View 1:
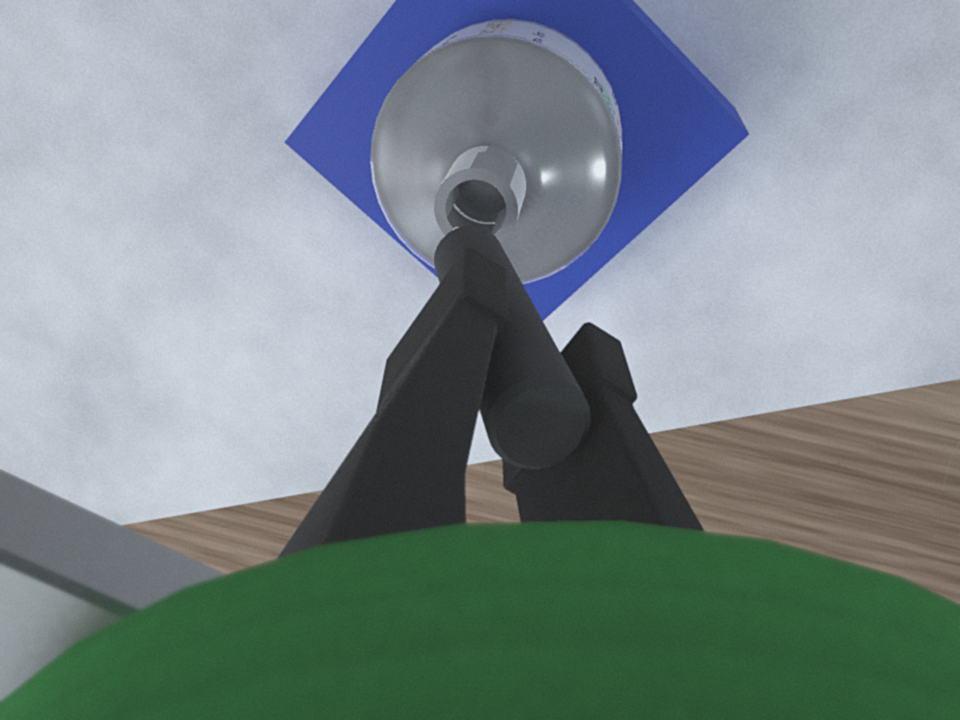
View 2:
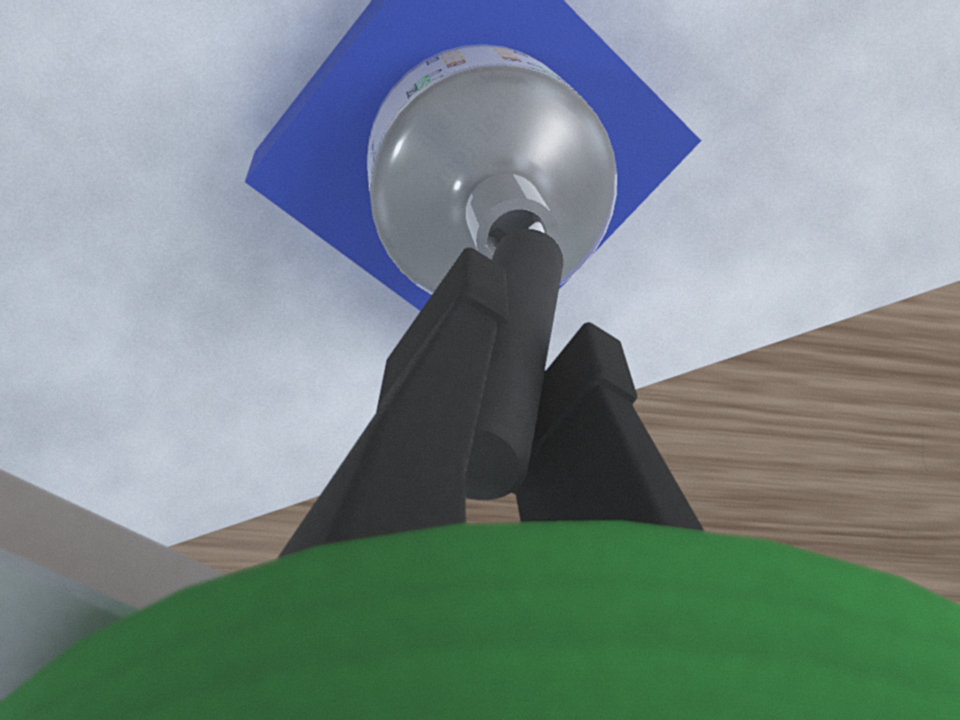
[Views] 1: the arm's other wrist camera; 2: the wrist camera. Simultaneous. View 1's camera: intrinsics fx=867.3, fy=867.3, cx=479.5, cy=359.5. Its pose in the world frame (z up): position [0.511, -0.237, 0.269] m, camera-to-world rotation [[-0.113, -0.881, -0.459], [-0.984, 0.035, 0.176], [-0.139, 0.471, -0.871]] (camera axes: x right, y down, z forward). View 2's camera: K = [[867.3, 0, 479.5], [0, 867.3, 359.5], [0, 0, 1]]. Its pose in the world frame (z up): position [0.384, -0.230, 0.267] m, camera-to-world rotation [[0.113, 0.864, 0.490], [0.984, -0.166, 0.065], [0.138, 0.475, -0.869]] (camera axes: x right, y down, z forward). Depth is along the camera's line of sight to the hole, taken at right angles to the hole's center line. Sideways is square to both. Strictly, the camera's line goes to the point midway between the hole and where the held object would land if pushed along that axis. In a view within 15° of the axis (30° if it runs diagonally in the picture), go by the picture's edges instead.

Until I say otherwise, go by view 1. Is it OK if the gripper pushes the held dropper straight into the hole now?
Not yet. Tilt the held dropper's tail end 14° left and 9° away from the camera, pivoting on its tip. Shift the held dropper 1.7 mm right and 4.9 mm toward the camera. Then guide it straight in.
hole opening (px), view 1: (475, 209)
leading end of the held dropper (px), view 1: (456, 231)
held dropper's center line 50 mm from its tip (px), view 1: (497, 325)
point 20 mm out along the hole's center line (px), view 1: (460, 243)
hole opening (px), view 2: (517, 238)
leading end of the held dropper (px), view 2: (537, 226)
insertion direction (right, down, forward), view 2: [-0.14, -0.47, 0.87]
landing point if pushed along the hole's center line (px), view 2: (534, 221)
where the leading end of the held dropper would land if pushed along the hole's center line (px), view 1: (459, 226)
